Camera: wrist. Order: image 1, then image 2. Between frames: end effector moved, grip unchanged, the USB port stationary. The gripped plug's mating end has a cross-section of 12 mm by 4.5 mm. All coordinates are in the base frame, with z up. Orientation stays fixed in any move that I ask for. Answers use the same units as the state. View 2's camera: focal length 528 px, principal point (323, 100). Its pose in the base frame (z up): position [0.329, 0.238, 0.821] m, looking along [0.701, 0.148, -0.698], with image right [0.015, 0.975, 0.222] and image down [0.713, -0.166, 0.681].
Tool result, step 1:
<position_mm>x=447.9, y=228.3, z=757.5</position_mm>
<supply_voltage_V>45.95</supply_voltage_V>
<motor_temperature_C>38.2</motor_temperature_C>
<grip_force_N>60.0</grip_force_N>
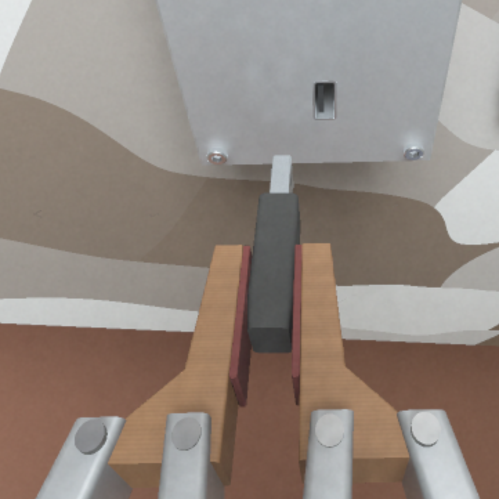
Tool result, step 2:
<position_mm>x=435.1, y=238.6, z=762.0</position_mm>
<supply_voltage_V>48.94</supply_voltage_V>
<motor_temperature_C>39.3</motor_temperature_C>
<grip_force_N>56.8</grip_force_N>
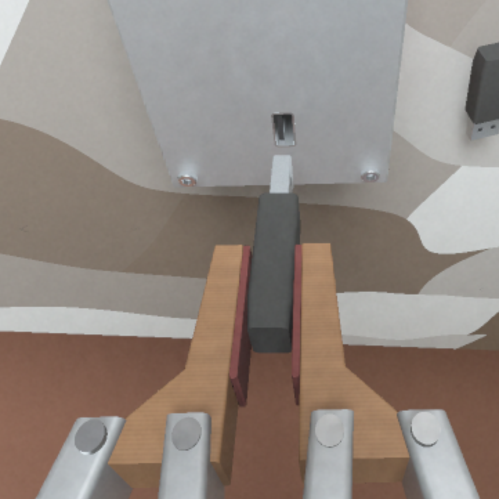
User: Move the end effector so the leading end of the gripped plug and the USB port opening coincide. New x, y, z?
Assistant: x=431.7, y=240.7, z=751.5
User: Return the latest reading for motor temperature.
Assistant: 39.3 C
